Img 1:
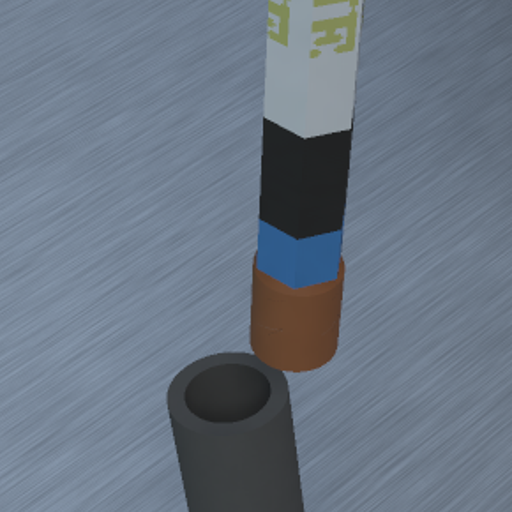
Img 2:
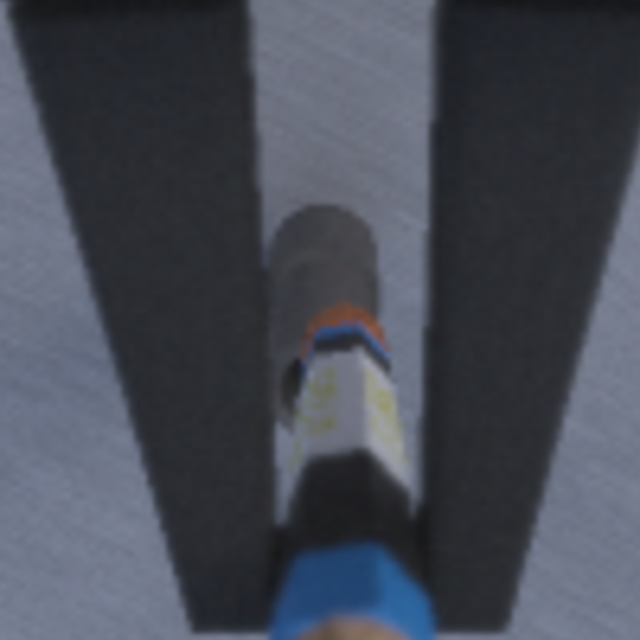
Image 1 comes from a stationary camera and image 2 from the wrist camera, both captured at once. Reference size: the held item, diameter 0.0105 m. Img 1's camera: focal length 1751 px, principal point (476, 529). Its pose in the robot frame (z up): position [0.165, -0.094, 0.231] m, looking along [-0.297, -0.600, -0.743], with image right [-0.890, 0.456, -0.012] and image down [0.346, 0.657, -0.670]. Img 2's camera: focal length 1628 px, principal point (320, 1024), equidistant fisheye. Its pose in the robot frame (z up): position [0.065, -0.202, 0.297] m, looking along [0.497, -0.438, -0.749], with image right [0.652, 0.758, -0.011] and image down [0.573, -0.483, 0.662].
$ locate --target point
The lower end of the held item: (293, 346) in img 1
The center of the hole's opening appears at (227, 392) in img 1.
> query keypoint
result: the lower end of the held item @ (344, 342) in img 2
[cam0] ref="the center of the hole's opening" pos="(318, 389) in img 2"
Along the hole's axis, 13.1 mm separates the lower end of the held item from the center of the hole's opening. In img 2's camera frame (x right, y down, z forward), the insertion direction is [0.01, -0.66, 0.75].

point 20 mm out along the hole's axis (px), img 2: (316, 438)
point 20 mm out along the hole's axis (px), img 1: (207, 270)
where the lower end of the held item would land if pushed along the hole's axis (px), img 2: (344, 314)

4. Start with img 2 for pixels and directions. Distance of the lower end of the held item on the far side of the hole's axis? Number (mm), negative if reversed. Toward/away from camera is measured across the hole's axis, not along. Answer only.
-11.1
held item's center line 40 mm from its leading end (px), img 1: (313, 65)

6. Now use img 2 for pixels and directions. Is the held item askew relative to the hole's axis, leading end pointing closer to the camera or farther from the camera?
farther

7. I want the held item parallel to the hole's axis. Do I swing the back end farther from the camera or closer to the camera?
farther
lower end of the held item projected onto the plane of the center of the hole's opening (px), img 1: (302, 425)
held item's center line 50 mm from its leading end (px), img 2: (345, 419)
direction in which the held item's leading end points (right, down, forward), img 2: [0.01, -0.55, 0.84]

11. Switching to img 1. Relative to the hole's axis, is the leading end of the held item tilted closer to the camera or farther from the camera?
farther
